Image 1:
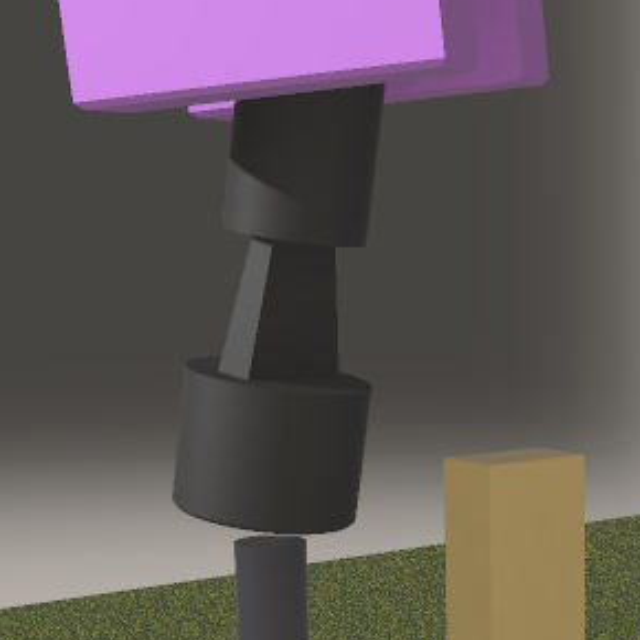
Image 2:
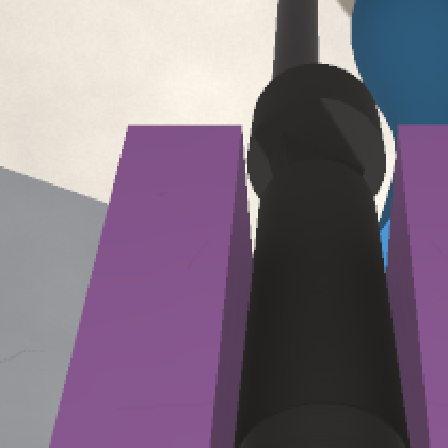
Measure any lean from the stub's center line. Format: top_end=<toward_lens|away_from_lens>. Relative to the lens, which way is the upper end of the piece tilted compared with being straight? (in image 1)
top_end=toward_lens

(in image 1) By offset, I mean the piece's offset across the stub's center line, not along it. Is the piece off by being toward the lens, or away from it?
Toward the lens, 2.3 mm.

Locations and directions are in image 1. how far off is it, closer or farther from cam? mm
closer, 2.3 mm

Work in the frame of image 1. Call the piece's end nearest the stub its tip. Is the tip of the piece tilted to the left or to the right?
The tip is tilted to the left.

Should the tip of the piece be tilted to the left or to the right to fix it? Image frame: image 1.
The tip should be tilted to the right.
